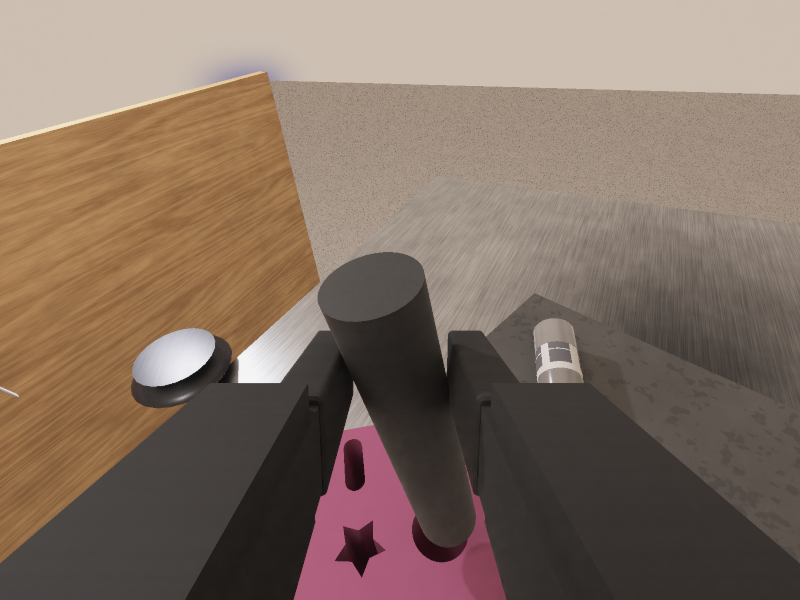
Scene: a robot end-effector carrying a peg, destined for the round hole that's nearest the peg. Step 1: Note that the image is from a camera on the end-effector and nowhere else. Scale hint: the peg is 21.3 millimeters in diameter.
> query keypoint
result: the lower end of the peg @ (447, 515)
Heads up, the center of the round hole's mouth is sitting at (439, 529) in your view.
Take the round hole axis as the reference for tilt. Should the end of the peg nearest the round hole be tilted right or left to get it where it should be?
left

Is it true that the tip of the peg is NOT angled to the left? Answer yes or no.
yes

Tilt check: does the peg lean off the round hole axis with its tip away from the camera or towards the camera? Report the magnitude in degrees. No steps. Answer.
1° away

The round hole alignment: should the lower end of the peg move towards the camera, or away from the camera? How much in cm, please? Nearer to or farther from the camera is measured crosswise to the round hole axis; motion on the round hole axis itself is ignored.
0.04 cm towards

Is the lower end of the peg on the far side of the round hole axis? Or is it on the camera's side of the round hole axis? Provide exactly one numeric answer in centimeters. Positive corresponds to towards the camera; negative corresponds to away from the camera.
-0.04
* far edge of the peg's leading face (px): (447, 486)
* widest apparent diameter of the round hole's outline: 62 px
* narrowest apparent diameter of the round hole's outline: 56 px
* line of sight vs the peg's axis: 22°
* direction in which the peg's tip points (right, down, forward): [0.21, 0.75, 0.62]
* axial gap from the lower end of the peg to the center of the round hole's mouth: 1.34 cm
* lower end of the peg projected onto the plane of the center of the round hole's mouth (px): (446, 529)
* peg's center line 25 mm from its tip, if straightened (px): (447, 484)
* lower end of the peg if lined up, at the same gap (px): (439, 515)
